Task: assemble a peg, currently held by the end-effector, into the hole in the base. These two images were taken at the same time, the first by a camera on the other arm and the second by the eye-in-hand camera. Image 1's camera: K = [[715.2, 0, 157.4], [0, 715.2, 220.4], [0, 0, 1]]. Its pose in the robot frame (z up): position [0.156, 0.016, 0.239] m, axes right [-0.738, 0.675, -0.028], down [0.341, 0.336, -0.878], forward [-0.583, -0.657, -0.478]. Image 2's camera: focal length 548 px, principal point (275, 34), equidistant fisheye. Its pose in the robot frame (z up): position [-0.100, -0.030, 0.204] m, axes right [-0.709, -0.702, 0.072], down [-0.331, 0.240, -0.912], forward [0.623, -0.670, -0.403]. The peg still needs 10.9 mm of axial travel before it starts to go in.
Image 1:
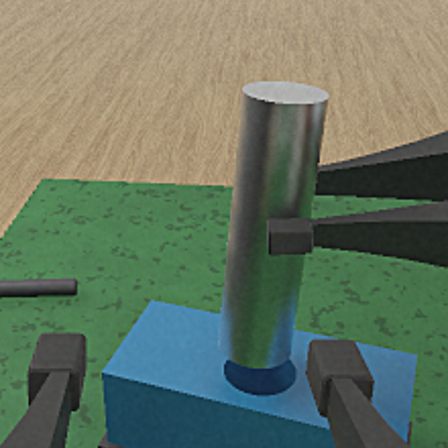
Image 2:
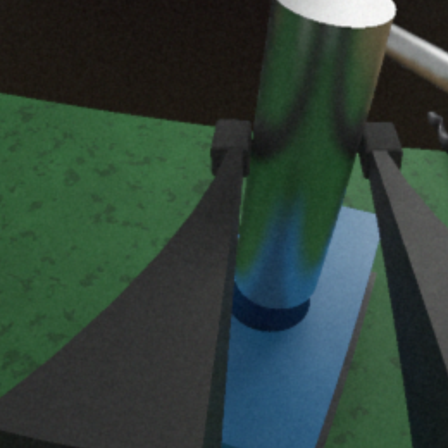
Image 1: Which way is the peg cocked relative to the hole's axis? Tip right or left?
left
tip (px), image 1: (254, 346)
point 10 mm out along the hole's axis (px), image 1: (260, 350)
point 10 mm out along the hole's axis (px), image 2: (270, 281)
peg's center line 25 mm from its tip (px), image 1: (261, 291)

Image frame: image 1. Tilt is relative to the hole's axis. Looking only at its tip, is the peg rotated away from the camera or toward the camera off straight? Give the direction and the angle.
Toward the camera, 4°

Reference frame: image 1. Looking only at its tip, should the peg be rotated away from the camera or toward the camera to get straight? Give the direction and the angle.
Away from the camera, 4°
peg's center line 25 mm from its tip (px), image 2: (286, 226)
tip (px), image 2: (275, 274)
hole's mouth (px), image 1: (259, 370)
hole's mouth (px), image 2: (268, 299)
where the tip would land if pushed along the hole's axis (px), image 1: (253, 368)

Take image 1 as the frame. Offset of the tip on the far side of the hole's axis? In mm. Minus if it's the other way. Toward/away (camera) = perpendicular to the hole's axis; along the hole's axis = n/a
1.4

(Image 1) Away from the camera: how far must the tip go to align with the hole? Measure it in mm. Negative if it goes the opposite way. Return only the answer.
-1.4
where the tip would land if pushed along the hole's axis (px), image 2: (273, 294)

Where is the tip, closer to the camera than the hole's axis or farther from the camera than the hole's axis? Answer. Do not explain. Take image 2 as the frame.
farther

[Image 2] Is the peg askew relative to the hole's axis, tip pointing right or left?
left
